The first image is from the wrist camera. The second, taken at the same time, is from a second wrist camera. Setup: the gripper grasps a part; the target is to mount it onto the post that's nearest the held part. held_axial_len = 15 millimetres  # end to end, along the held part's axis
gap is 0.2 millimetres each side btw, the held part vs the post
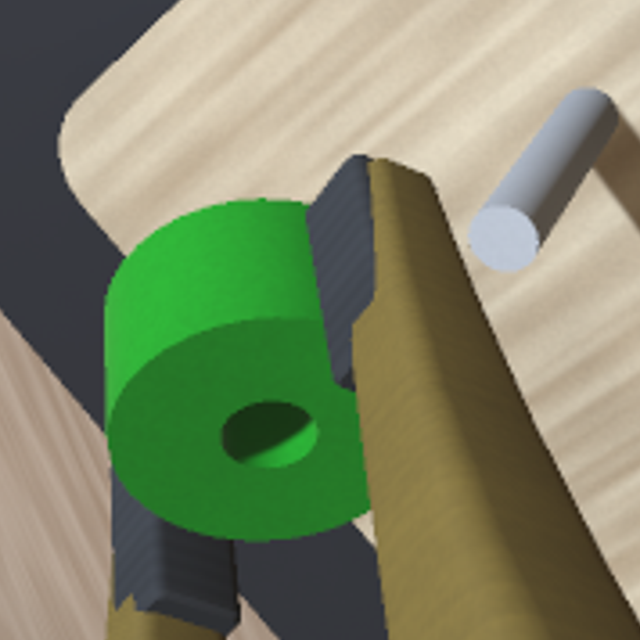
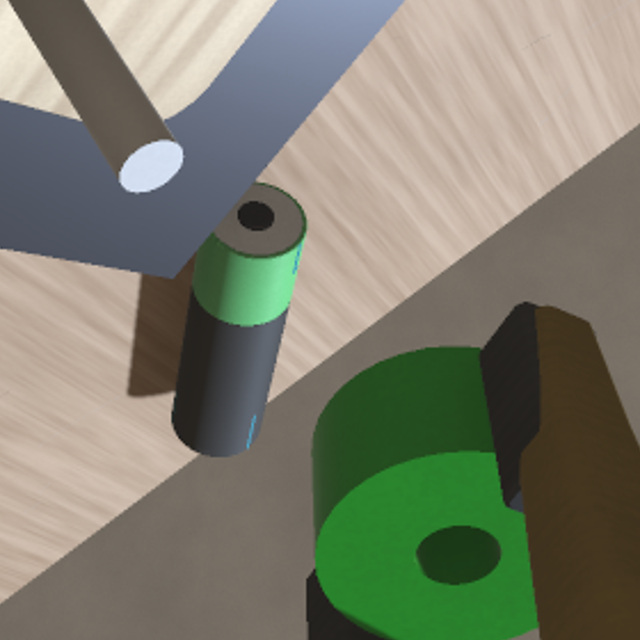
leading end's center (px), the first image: [253, 311]
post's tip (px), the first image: [503, 239]
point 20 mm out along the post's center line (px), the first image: [451, 314]
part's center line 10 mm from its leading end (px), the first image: [263, 392]
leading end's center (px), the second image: [443, 445]
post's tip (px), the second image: [151, 166]
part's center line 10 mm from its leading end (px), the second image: [453, 517]
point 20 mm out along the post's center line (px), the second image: [235, 298]
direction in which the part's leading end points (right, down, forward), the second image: [-0.02, -0.60, 0.80]
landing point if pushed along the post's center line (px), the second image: [253, 168]
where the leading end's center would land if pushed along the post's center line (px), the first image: [396, 157]
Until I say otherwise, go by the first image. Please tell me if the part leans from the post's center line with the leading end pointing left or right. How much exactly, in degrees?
26.6 degrees left
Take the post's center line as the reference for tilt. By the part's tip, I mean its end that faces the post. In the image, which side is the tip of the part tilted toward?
Left
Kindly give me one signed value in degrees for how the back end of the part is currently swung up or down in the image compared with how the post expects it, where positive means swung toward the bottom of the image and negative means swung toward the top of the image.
+16.6°
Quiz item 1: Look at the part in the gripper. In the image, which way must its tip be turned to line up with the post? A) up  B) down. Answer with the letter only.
B
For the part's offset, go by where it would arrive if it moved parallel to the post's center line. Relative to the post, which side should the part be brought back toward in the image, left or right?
Right
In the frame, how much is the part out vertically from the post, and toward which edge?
7.3 mm, toward the top edge
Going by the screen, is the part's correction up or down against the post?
The correction is down on the screen.
